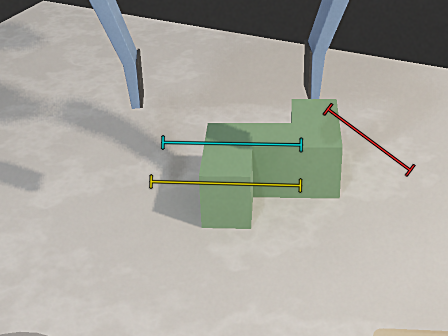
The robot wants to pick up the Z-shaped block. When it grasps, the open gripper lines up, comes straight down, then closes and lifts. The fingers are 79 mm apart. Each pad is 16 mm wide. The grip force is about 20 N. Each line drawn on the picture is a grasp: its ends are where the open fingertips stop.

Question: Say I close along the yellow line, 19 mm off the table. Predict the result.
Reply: It's held firmly, and lifts cleanly.
